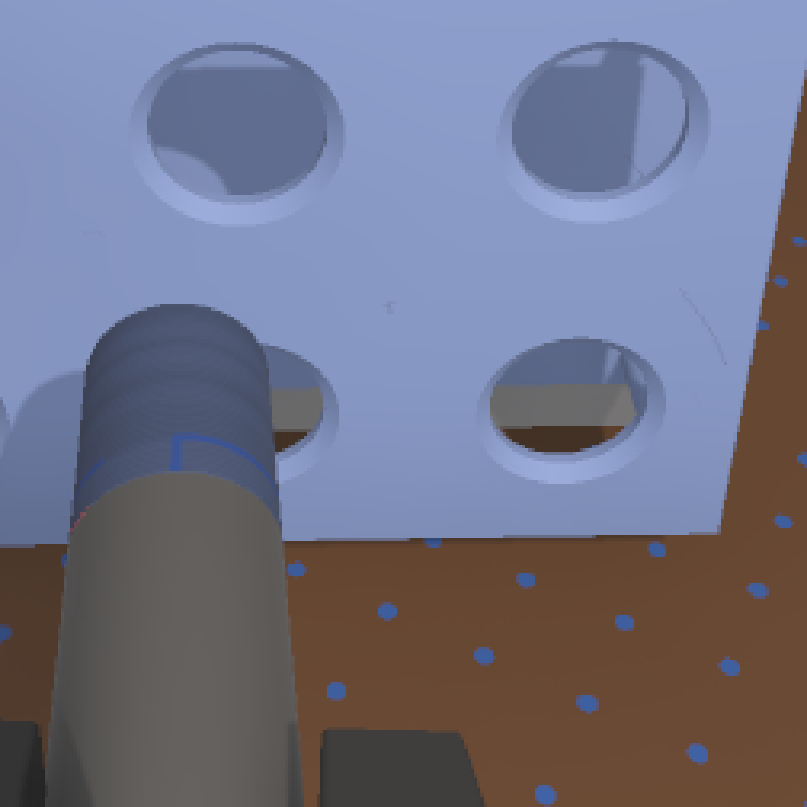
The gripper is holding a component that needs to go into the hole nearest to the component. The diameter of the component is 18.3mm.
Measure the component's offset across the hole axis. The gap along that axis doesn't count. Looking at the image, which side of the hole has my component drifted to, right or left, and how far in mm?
Left, 4.5 mm

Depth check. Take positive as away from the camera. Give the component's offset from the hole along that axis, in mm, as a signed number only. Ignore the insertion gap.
+9.6

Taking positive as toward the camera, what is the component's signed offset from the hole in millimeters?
-9.6 mm

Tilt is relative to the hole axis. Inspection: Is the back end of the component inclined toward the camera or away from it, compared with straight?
The back end is inclined 3° toward the camera.

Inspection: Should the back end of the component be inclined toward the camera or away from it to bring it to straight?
The back end should be inclined 3° away from the camera.

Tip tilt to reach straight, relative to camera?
3° toward the camera.

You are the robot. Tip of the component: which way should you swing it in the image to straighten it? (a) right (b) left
a
